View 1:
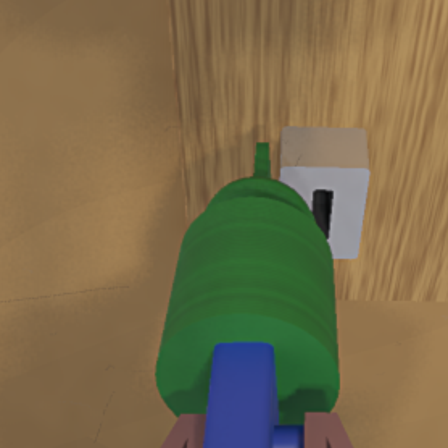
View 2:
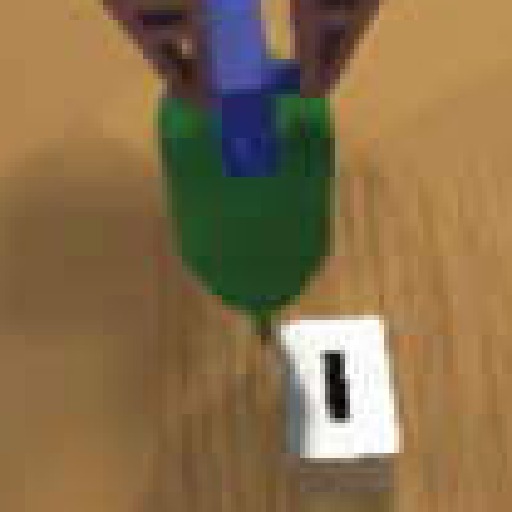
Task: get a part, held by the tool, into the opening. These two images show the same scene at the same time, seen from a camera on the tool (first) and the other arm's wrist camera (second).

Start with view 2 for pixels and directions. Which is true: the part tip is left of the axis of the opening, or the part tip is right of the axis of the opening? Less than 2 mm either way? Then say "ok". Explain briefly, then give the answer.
Tip at (260, 313), opening at (336, 385)
Gap along the axis ≈ 1.5 mm
Pushed straight in, it lands at (261, 320)
Its miss has a component of 72.3 px left
Scale that way ≈ 6.56 px/mm
Offset = 72.3 / 6.56 = 11.0 mm
So: left

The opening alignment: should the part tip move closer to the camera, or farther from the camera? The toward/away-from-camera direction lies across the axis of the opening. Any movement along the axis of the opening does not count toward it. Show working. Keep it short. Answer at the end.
View 2: tip at (260, 313), opening at (336, 385)
View 1: tip at (264, 167), opening at (321, 215)
Let g be the gap along the axis, d the offset away from view 2's camera, and s the offset to the right in view 2
s ≈ -11.0 mm
In view 2 it looks 11.4 mm out along the axis: 0.67 g + 0.74 d + 0.03 s = 11.4
In view 1 it looks -8.1 mm out along the axis: 0.8 g - 0.6 d + 0.06 s = -8.1
Solving: g = 1.5 mm, d = 14.5 mm
So: closer

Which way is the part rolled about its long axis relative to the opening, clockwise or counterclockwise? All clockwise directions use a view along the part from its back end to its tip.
counterclockwise

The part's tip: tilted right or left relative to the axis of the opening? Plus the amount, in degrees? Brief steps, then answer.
Tip at (260, 313)
50 mm back along its center line: (238, 48)
If it were straight, that would be at (243, 47)
The difference has a component of 5.3 px left
At about 7.59 px/mm, that's 5.3 / 7.59 = 0.7 mm
Its back end leans asin(0.7 / 50) = 1° that way, so its tip points right
So: 1° right

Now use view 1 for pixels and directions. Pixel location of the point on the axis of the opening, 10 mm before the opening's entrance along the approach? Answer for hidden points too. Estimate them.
(322, 263)

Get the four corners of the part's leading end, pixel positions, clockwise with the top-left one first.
(256, 142), (269, 142), (272, 191), (260, 191)

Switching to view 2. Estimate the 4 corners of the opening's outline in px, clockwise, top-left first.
(320, 349), (344, 348), (353, 422), (327, 424)

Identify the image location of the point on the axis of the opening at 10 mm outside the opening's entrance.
(335, 339)

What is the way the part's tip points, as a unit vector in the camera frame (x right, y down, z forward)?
[0.00, 0.70, 0.72]

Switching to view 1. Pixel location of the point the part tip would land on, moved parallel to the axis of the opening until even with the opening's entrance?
(265, 161)

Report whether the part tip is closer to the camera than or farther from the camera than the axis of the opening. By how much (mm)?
15.0 mm closer

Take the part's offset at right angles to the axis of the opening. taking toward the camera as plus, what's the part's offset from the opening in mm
+15.0 mm
